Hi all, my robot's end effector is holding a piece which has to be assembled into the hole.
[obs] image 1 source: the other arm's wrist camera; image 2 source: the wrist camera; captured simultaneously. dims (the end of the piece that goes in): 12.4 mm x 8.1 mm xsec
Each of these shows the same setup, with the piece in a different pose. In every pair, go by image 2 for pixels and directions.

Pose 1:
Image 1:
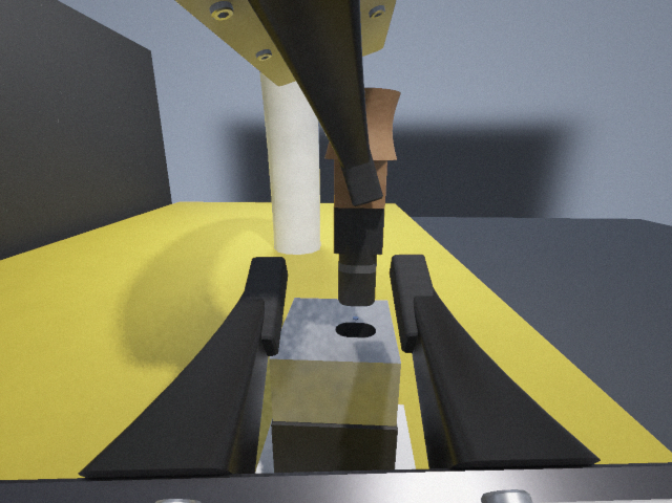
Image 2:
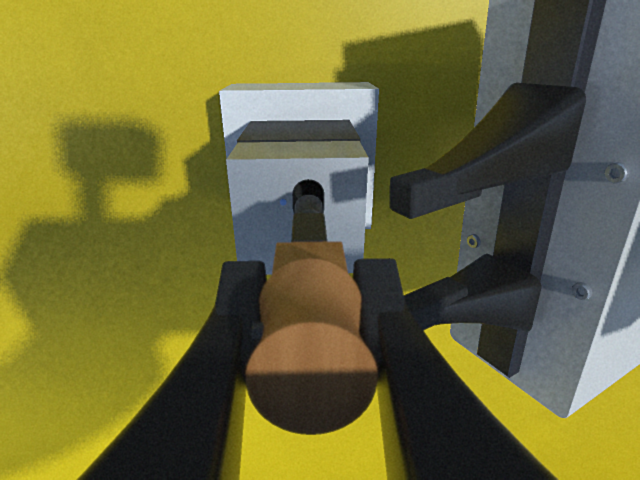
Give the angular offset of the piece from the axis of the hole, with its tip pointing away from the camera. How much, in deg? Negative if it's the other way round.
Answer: 0
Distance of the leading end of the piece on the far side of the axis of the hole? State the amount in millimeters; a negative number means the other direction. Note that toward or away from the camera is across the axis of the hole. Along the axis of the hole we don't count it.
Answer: 0.0
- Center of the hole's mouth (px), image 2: (308, 201)

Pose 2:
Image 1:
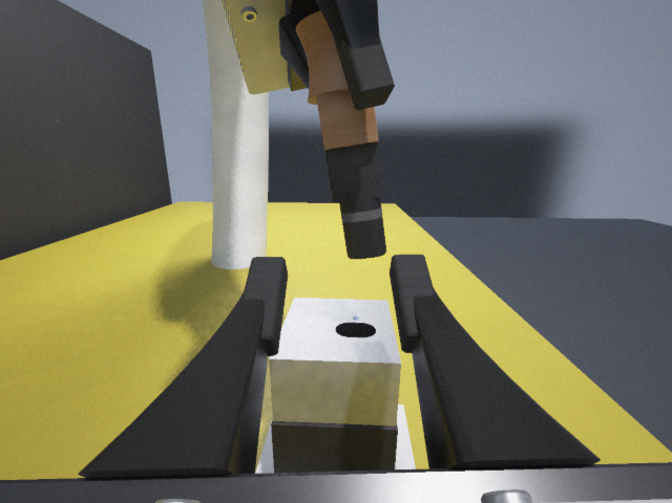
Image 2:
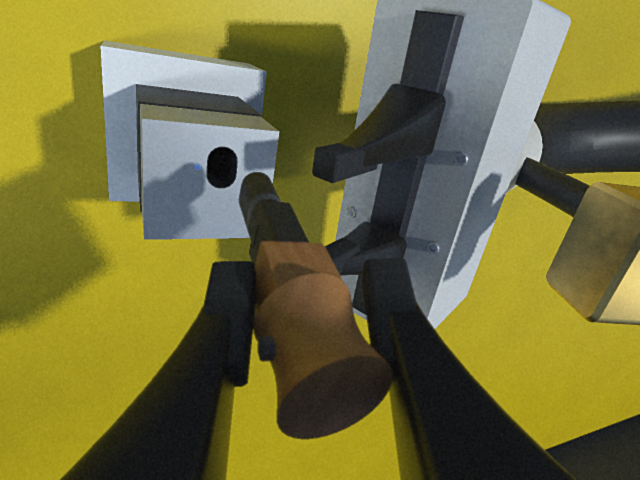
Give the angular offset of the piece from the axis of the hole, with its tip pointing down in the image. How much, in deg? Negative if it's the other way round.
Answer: -9
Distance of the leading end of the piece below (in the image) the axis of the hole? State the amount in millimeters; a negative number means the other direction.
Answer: -2.2
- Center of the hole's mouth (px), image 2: (222, 168)

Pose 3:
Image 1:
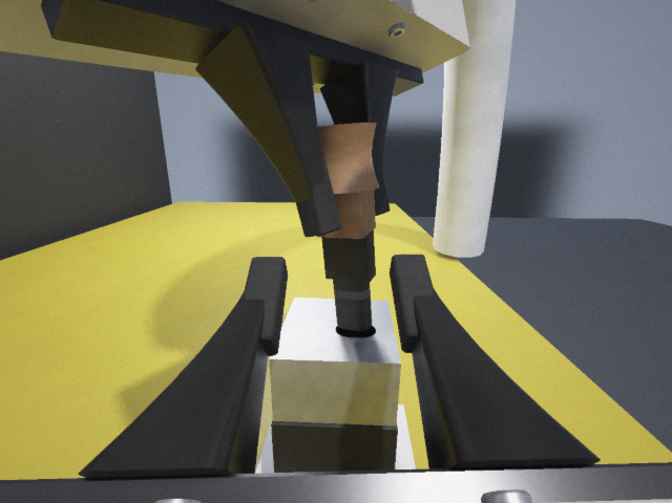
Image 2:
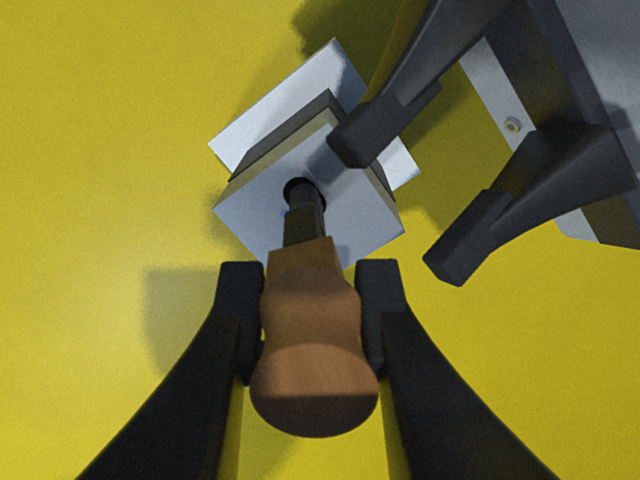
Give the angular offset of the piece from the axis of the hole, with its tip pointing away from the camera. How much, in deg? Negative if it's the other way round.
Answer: -3
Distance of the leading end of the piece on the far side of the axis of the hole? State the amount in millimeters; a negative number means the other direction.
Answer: 0.1
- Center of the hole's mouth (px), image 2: (304, 199)

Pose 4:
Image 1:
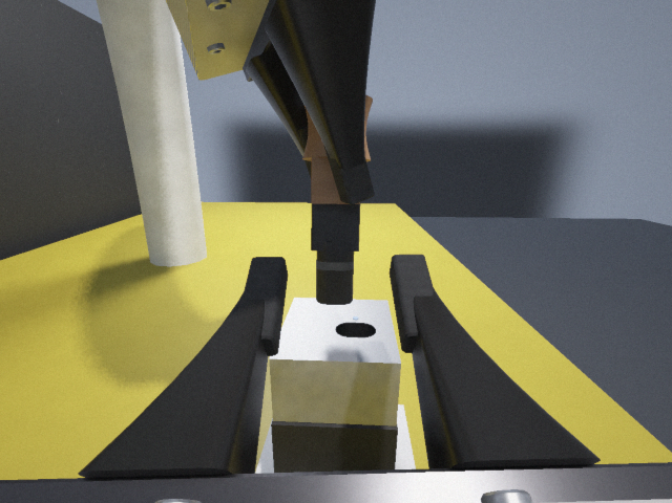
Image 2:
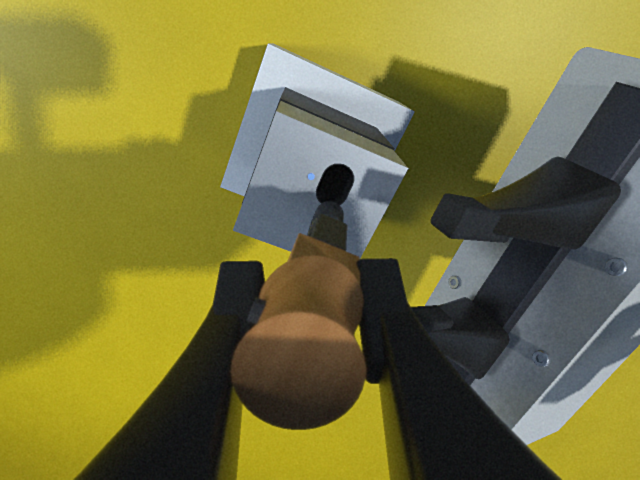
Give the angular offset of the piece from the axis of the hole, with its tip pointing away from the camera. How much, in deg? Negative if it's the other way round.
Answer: 4
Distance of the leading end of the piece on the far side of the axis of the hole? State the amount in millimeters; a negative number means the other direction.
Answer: 6.2
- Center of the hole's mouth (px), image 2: (334, 186)

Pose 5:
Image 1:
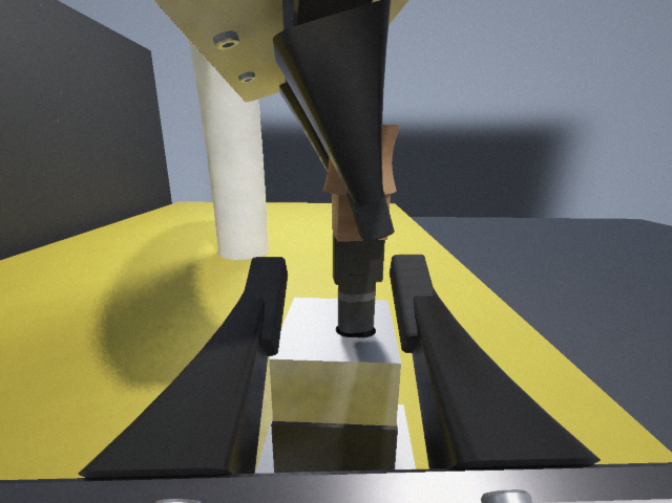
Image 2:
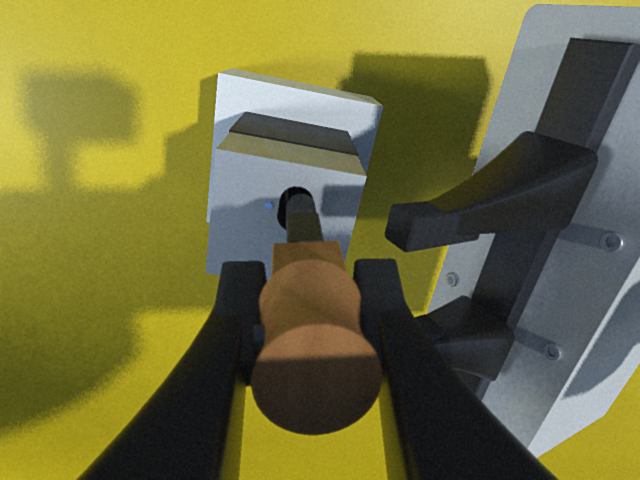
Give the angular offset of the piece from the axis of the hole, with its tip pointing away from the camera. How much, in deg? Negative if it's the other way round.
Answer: 0
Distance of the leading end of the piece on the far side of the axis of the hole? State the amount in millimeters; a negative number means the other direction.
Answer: 0.2
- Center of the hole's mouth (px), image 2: (295, 209)

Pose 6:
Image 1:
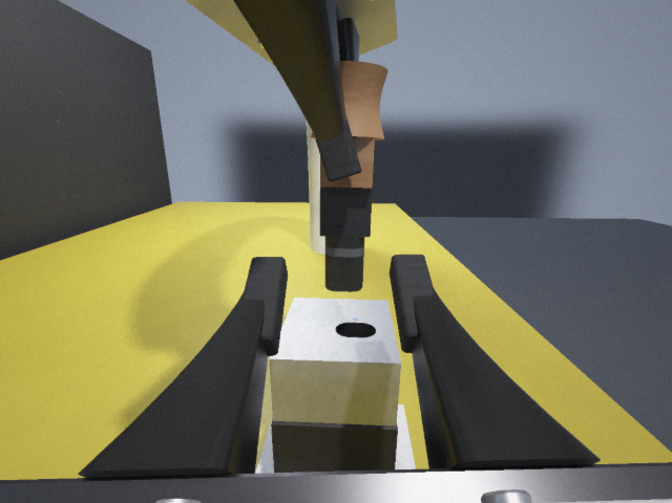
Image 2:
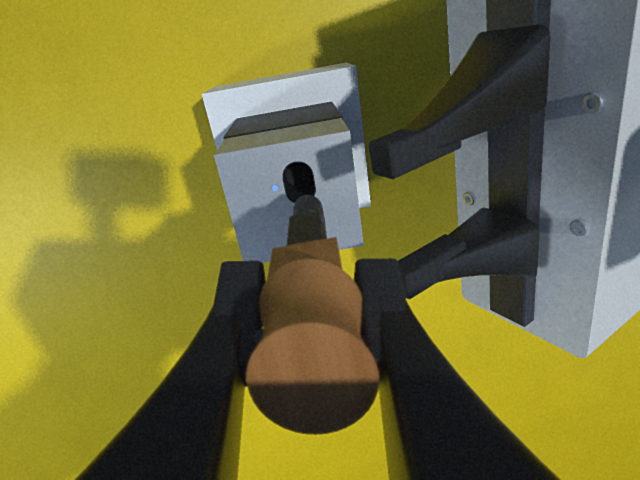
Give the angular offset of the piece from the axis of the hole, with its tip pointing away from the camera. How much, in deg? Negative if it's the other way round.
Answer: 0
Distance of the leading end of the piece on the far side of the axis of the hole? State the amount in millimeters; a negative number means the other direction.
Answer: 4.1
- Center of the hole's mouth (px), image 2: (299, 183)
